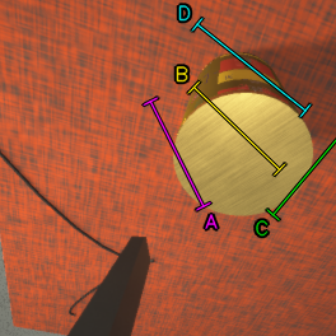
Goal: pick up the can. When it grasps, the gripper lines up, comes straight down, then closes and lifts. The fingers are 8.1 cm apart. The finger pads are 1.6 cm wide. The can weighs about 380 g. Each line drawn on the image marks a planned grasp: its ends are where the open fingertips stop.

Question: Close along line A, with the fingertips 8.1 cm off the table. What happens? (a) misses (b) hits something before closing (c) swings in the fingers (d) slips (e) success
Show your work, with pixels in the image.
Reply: Open fingertips: [150, 101] and [203, 206]
Way in: clear.
The fingers overlap it by 2.9 cm from their tips.
They meet a corner or a slope.
That's too steep for friction to hold.
Answer: d
